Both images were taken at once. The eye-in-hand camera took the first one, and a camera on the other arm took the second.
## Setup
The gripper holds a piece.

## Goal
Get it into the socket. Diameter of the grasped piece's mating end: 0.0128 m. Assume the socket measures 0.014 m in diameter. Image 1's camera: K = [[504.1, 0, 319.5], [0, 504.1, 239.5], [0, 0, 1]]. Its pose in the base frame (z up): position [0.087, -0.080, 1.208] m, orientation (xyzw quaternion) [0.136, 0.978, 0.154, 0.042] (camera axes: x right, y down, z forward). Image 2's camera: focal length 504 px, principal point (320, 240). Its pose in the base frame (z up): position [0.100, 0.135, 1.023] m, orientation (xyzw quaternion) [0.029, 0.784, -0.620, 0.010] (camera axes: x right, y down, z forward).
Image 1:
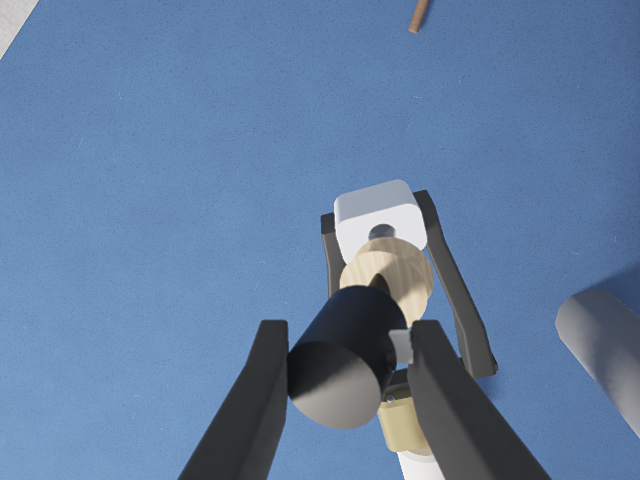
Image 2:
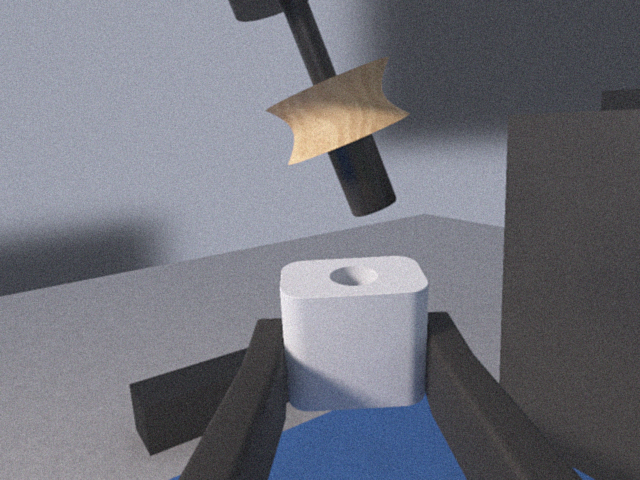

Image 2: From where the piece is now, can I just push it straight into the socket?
Not yet. Tilt the piece's back end 21° right and 5° closer to the camera, pivoting on its tip. Shift the piece 6.3 mm left and 1.3 mm farther from the camera. Then slide it straight in.
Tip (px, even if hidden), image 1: (402, 256)
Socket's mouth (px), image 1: (382, 237)
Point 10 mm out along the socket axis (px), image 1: (385, 245)
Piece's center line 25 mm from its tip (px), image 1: (388, 281)
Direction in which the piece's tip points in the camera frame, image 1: [0.36, -0.37, 0.86]
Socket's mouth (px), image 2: (353, 275)
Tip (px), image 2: (375, 207)
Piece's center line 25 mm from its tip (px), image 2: (340, 120)
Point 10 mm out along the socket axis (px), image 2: (352, 243)
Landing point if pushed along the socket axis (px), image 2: (375, 277)
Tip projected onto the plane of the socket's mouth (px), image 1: (396, 237)
